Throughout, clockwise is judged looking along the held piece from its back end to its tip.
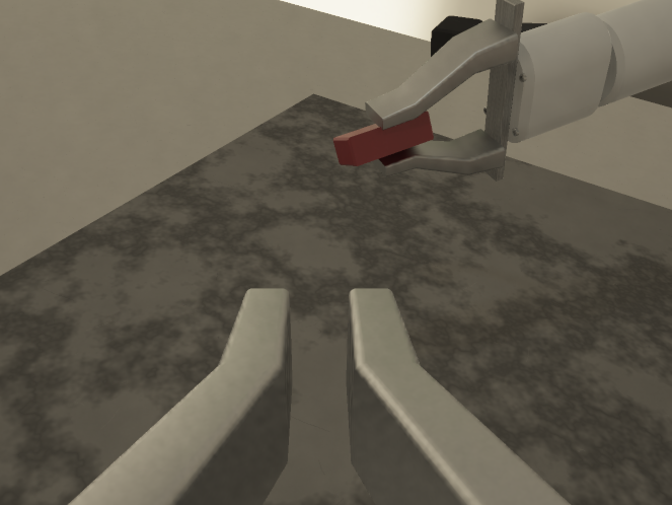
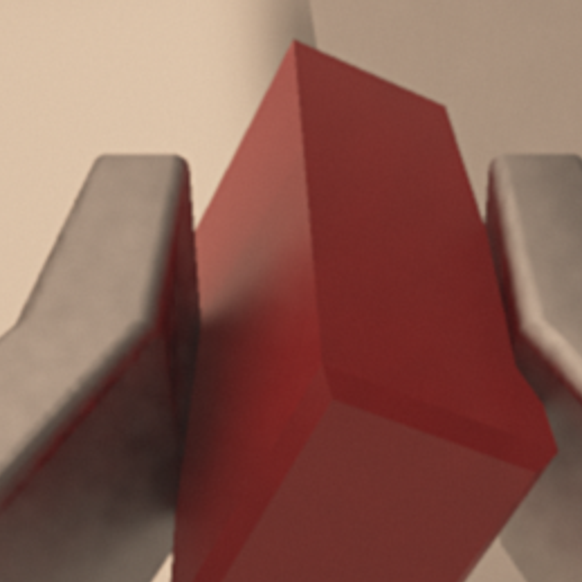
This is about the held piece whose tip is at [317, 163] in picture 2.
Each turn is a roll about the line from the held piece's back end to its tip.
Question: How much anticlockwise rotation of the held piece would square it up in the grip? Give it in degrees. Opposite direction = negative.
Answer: 27
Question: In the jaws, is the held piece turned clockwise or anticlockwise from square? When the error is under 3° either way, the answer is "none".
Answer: Clockwise
